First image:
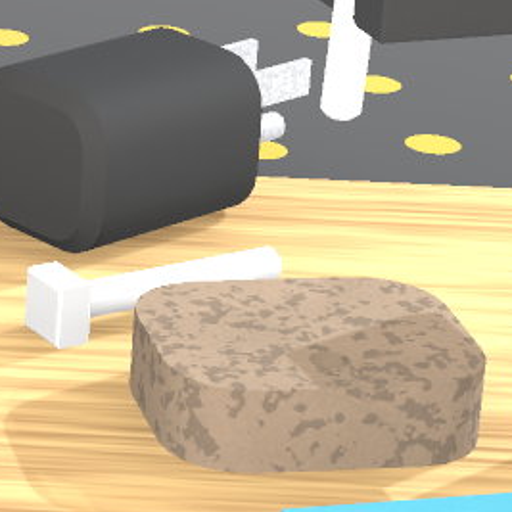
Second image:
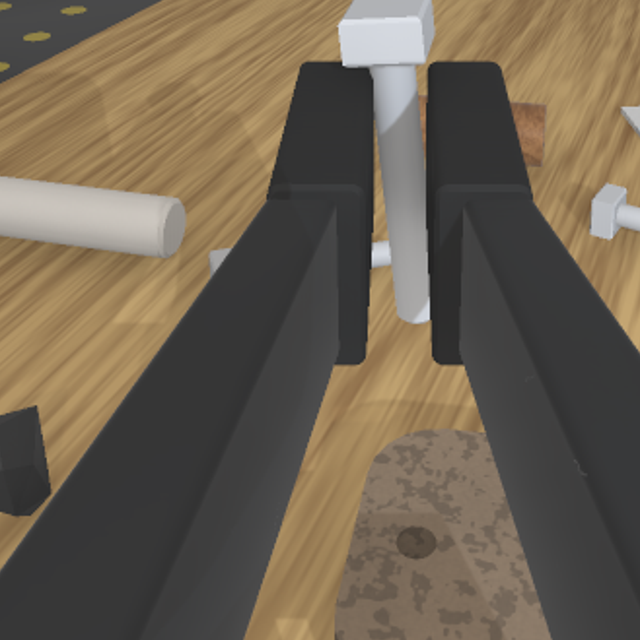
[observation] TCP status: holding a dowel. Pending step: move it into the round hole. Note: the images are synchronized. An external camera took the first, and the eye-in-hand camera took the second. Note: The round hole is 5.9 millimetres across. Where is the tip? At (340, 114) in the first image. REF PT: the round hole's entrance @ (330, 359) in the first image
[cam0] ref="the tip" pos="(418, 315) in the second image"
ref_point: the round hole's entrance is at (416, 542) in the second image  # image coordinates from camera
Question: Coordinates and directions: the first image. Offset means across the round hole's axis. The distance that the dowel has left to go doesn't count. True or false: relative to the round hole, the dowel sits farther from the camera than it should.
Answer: False
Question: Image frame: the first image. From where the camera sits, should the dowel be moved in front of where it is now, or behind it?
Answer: behind
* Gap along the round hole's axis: 37.7 mm
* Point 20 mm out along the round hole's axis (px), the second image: (417, 431)
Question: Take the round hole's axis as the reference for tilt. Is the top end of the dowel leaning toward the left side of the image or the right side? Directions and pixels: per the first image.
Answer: Right side
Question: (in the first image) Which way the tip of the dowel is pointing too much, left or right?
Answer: It points too much to the left.
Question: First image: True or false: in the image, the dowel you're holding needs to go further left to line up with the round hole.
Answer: False
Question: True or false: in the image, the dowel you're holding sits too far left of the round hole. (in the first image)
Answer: True
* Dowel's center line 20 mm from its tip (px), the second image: (404, 183)
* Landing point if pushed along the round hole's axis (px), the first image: (318, 361)
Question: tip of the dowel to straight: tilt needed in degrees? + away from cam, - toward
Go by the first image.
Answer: -5°
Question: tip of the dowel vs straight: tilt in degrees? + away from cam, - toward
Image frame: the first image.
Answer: +5°
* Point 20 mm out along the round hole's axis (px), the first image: (341, 230)
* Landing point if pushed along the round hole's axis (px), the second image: (415, 532)
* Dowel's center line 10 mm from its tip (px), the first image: (348, 49)
